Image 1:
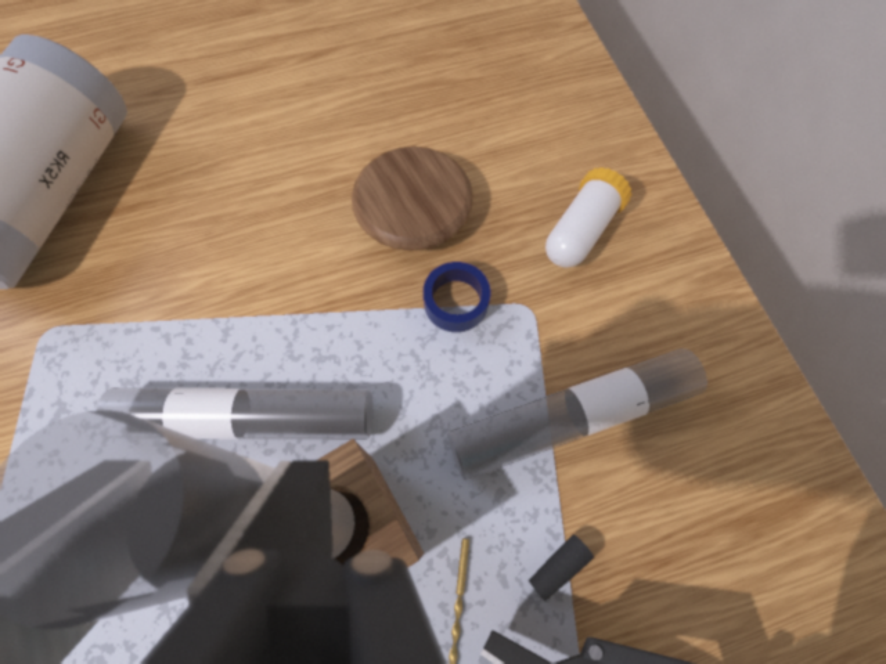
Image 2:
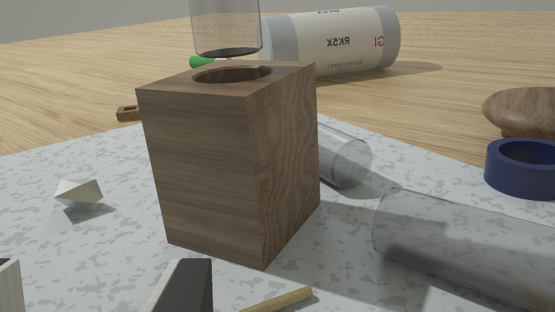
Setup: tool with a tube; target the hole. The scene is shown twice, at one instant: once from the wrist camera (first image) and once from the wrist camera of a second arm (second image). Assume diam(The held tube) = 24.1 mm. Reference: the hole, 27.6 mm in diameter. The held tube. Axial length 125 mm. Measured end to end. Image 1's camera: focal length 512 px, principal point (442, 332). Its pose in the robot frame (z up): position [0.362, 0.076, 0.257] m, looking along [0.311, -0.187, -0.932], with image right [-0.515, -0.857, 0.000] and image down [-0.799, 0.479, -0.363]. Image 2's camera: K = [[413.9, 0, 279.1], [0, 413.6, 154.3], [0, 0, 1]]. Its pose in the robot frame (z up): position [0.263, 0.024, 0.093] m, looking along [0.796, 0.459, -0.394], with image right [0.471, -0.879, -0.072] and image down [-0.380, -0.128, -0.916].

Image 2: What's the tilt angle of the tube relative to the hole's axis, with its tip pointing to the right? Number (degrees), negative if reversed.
0
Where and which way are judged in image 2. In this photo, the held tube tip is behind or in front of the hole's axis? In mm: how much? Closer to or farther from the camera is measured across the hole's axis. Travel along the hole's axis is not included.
2.5 mm behind
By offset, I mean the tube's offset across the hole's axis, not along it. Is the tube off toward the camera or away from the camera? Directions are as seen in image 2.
away from the camera
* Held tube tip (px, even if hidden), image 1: (319, 524)
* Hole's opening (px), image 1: (330, 527)
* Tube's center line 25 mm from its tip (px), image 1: (300, 523)
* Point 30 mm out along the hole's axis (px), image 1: (310, 526)
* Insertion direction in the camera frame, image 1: [0.00, 0.36, 0.93]
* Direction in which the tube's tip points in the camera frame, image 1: [0.00, 0.36, 0.93]
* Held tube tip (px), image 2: (229, 52)
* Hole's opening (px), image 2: (232, 73)
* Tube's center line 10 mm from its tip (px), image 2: (226, 23)
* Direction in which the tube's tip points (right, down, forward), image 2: [0.07, 0.92, 0.39]
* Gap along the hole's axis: 7.1 mm
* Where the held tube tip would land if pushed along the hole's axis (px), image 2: (232, 72)
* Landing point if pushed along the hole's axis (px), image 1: (324, 524)
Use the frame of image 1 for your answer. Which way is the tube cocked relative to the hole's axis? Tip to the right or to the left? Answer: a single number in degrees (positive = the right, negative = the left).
0
